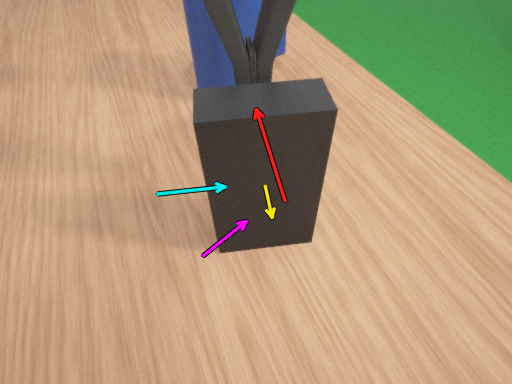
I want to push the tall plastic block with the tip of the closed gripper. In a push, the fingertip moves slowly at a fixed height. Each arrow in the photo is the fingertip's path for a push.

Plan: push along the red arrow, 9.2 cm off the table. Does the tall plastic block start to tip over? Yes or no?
Yes
